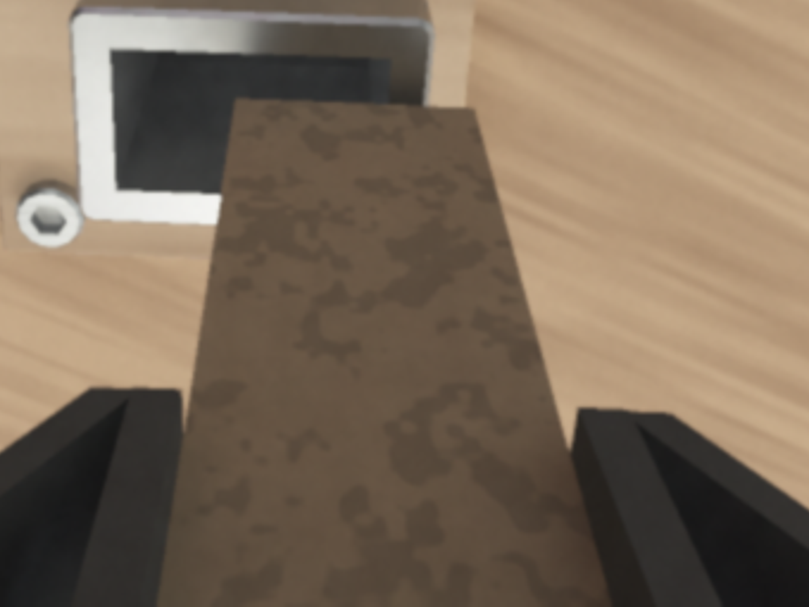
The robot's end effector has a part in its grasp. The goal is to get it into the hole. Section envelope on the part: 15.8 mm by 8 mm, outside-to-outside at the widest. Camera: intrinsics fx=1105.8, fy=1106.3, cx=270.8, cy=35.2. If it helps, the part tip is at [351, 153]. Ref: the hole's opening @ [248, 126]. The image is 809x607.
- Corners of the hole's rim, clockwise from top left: [109, 48], [391, 58], [381, 201], [115, 191]
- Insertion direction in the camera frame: [0.04, -0.40, 0.92]
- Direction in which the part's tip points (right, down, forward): [0.04, -0.40, 0.92]
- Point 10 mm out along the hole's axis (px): [239, 205]
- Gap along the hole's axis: 1.5 mm
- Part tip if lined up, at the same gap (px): [247, 137]
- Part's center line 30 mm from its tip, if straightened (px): [369, 498]
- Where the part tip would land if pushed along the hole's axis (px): [350, 142]

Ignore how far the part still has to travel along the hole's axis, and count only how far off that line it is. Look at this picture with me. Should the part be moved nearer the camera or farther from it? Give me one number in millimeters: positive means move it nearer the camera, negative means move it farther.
+0.9 mm

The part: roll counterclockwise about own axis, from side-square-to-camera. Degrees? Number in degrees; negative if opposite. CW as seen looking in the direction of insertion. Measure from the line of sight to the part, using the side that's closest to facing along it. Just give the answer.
-5

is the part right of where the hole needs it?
yes

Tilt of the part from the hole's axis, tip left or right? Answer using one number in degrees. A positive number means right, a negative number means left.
0
